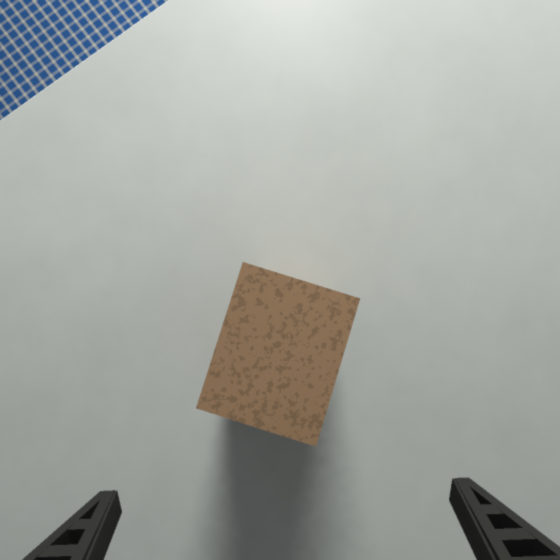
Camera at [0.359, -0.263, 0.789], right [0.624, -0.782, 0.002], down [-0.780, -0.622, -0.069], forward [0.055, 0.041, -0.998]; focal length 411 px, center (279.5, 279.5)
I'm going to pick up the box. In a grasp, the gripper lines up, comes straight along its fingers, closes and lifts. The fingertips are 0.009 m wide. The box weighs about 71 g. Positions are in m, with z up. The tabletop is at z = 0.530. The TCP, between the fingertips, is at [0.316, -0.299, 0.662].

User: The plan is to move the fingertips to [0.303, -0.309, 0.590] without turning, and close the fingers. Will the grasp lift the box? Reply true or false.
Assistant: false
